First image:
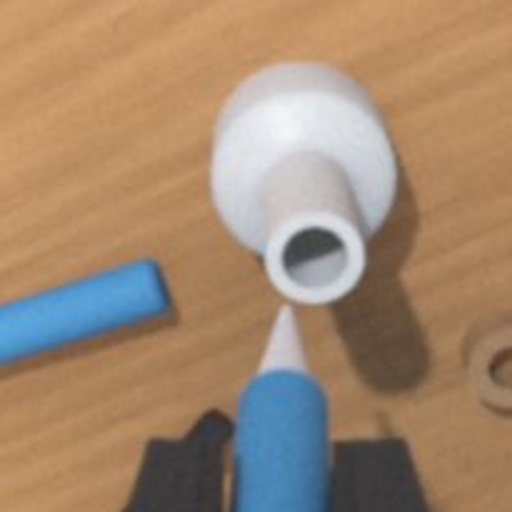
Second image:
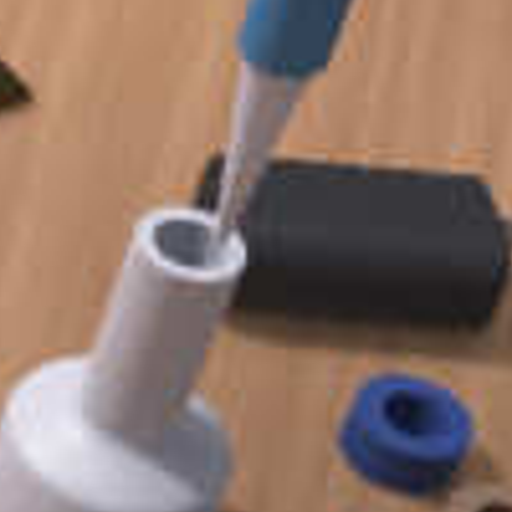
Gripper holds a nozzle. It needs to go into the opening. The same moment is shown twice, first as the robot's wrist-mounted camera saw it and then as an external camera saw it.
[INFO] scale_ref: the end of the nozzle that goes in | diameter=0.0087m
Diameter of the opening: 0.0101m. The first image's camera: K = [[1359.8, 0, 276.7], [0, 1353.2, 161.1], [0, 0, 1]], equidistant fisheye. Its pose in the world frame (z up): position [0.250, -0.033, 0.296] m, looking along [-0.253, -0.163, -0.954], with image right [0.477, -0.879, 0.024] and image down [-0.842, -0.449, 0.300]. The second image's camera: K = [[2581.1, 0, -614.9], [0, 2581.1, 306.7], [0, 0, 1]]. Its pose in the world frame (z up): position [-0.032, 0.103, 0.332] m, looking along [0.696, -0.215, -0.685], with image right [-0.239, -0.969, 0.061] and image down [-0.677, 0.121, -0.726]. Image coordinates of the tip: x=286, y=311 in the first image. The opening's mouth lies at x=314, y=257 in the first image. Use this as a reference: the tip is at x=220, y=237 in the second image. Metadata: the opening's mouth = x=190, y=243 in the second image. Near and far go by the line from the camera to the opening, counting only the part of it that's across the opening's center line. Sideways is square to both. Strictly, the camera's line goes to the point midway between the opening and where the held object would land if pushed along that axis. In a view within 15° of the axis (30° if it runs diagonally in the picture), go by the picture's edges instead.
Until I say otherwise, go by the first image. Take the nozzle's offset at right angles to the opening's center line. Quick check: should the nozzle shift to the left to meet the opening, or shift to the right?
It should shift to the right.
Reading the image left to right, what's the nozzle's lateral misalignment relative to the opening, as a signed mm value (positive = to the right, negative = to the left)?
-5.0 mm
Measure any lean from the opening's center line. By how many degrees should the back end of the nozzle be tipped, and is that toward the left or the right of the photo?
2°, toward the right.
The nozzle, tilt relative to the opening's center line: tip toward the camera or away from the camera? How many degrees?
Away, 1 degree
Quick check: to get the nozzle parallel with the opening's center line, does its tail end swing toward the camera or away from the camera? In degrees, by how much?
Away, 1 degree
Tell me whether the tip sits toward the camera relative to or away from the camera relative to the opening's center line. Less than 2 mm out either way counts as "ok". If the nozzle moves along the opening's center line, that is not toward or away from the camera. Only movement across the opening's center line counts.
Away
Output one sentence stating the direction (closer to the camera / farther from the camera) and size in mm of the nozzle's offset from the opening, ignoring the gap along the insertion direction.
The nozzle is 5.0 mm farther from the camera.
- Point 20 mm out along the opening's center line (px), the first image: x=322, y=311
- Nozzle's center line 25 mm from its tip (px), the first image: x=283, y=386
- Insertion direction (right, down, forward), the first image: [-0.02, -0.30, 0.95]
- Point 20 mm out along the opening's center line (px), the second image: x=232, y=128
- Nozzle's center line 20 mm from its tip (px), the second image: x=260, y=120
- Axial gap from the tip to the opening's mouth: 7.3 mm
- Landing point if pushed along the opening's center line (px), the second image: x=205, y=279
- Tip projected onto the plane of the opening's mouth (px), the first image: x=284, y=291
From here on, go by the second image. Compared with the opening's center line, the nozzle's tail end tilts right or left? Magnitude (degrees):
Left, 2 degrees
